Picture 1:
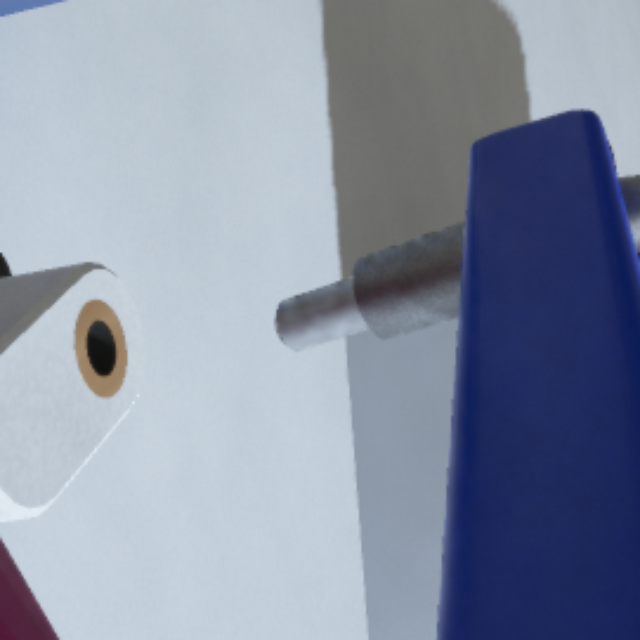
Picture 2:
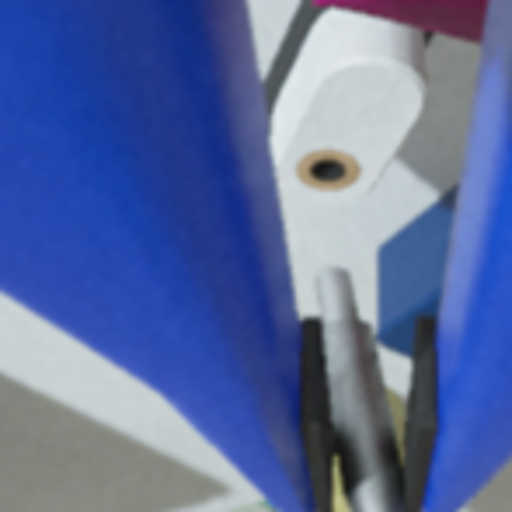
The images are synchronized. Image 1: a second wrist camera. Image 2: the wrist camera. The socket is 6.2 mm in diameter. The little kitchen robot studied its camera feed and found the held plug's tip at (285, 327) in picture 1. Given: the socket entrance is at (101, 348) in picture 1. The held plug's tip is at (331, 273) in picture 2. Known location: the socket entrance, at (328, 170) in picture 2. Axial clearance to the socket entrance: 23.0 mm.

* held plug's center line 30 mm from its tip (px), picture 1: (545, 241)
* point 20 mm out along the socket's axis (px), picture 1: (267, 320)
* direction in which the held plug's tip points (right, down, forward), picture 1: [-0.86, 0.33, 0.40]
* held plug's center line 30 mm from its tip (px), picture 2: (367, 453)
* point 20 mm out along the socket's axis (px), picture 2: (325, 267)
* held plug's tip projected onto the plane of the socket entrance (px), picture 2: (334, 160)
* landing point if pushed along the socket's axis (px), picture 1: (90, 359)

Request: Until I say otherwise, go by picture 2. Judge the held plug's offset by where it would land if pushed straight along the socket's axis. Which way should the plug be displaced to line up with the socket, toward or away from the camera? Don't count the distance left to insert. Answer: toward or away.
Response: away

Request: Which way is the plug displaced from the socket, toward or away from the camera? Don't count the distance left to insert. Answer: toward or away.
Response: toward

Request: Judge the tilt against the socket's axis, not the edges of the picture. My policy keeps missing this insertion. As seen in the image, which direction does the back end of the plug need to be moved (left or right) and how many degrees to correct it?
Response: Left, 10 degrees

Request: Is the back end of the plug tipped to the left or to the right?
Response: right

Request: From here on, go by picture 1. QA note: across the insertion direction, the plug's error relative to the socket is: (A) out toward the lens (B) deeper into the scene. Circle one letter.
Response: A

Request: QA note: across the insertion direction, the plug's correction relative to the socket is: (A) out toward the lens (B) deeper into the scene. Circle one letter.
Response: B
